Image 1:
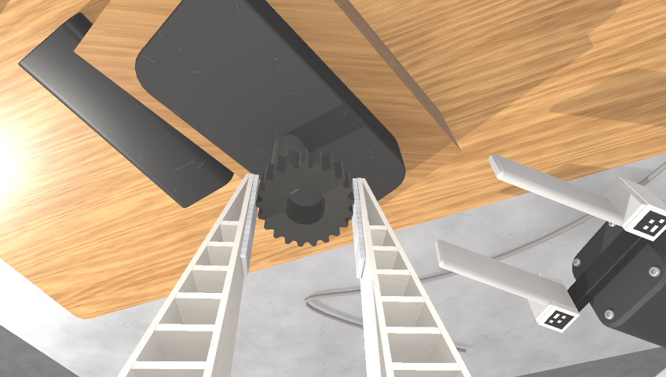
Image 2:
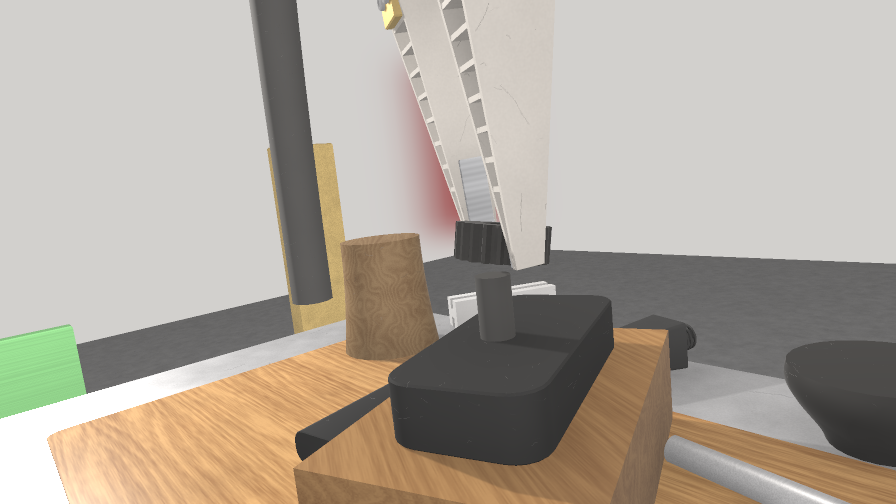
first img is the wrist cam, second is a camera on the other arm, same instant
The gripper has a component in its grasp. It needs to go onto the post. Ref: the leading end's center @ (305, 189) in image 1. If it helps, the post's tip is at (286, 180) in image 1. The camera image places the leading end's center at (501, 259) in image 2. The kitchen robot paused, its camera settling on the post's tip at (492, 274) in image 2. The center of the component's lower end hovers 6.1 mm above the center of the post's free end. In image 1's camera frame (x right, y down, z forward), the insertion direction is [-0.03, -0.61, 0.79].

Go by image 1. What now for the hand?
Tilt the component's tail end 9° to the far side, pivoting on its leading end. Move the component 7.3 mm left and 1.3 mm to the far side. Then slide it straight on.
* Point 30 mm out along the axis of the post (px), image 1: (280, 238)
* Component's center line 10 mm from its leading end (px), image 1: (305, 203)
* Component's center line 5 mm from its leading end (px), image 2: (502, 245)
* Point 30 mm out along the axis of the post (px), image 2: (484, 189)
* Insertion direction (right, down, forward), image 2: [0.10, 0.98, 0.14]
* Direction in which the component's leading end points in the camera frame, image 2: [-0.05, 0.99, 0.10]
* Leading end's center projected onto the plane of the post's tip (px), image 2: (502, 277)
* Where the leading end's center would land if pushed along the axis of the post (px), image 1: (306, 178)
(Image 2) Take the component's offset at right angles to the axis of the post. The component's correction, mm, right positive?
-3.6 mm
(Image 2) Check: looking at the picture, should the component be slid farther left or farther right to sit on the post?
Farther left
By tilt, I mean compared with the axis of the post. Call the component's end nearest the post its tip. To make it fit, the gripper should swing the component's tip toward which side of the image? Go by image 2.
Right
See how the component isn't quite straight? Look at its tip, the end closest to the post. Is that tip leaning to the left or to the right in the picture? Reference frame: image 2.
Left
